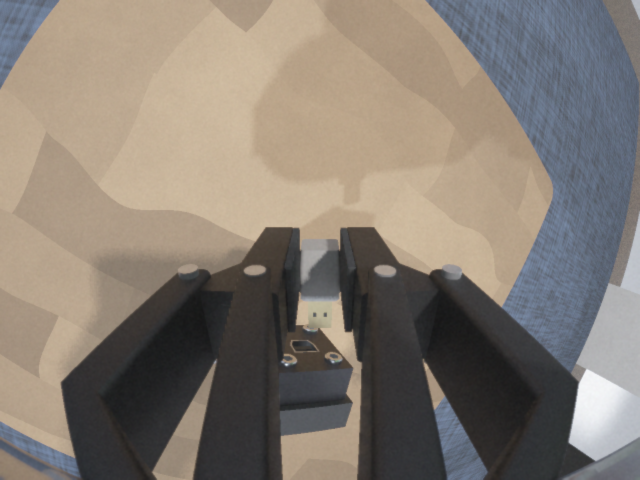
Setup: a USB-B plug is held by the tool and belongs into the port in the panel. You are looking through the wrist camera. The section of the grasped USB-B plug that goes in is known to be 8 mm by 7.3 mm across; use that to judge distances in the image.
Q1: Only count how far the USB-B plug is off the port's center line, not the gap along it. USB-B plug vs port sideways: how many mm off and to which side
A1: 4.2 mm, right
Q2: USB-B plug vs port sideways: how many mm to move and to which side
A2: 4.2 mm, left
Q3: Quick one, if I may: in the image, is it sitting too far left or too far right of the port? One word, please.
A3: right
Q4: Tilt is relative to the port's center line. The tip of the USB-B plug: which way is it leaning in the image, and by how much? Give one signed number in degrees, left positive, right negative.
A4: -10°
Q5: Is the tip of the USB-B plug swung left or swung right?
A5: It's swung right.
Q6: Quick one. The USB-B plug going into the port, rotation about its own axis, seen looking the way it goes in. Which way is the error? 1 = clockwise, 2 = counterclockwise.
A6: 1
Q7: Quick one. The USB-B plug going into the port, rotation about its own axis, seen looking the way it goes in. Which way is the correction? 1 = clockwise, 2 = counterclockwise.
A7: 2
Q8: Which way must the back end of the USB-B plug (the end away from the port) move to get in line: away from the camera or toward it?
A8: Away from the camera
